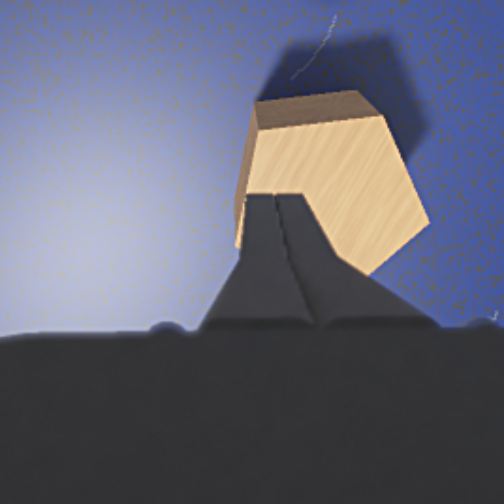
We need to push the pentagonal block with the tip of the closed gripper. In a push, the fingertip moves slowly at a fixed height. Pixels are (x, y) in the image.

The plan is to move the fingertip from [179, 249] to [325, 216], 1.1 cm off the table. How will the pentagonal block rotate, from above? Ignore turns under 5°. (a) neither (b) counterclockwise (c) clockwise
b

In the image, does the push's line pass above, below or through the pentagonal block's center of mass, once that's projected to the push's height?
Below it

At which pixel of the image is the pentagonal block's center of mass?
[319, 182]

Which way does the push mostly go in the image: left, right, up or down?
right
